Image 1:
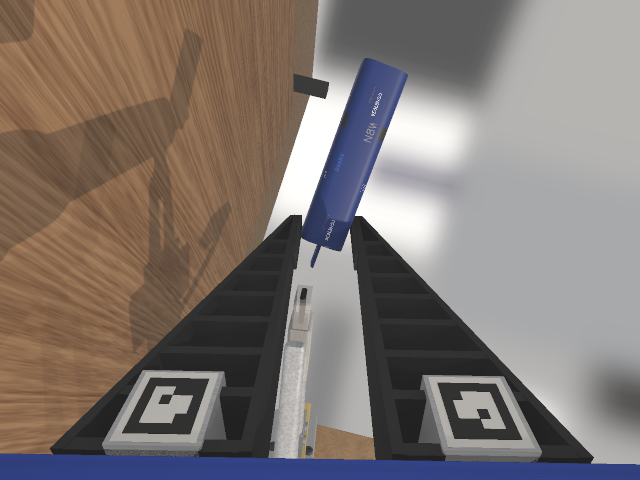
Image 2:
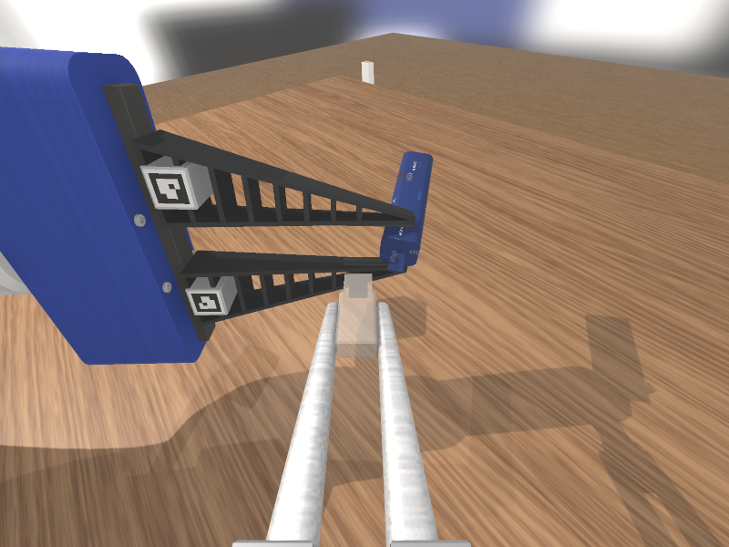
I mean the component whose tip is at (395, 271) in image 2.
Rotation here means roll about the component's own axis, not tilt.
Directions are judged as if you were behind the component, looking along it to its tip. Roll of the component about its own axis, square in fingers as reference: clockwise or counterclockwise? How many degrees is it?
3° counterclockwise
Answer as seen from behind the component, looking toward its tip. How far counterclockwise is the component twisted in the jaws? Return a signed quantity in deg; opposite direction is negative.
3
